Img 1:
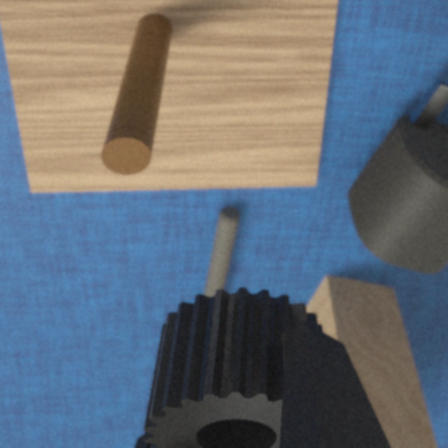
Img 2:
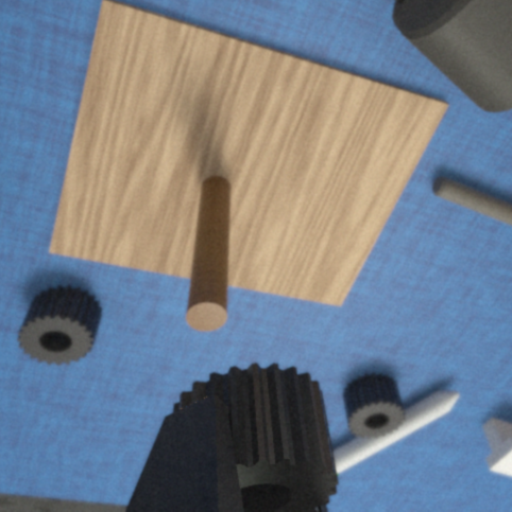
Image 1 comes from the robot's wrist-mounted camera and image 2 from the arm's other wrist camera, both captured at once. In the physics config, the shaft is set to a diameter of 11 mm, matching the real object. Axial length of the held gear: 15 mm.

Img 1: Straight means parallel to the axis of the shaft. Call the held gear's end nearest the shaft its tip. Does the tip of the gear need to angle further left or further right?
Further left
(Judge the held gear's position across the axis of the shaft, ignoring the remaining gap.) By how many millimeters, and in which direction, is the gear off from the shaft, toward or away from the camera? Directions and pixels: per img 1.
1.2 mm away from the camera
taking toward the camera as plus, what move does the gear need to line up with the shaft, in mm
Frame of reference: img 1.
+1.2 mm
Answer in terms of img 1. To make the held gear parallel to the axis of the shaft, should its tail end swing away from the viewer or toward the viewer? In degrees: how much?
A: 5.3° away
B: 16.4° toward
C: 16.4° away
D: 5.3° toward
D
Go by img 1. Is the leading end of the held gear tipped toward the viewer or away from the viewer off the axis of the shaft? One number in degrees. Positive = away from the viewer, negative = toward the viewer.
-5.3
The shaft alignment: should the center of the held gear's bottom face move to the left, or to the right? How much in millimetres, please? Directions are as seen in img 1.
Left, 25.6 mm
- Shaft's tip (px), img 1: (126, 156)
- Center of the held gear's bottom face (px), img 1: (242, 334)
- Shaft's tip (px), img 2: (206, 317)
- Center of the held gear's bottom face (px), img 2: (248, 405)
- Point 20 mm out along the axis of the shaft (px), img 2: (201, 385)
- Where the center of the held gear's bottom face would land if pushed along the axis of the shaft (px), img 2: (247, 250)
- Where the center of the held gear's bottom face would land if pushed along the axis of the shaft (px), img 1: (239, 166)
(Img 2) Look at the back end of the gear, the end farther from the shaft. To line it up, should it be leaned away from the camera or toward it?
Toward it
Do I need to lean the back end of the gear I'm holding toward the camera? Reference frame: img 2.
Yes.
